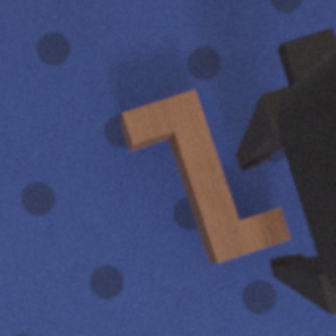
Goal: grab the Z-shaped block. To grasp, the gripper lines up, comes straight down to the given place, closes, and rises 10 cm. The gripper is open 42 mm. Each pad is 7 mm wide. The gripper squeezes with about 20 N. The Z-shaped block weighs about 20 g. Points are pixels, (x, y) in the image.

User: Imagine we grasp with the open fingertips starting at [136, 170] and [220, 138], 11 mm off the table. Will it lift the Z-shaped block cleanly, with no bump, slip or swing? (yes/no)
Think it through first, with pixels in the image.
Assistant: Way in: clear.
The fingers overlap it by 8 mm from their tips.
Width at the pads: 15 mm
Once gripped, the pads press on it head-on.
Weight: about 20 g
Center of mass: [202, 178], 14 mm horizontally from the middle of where it's gripped
The pads can hold that.
Answer: yes
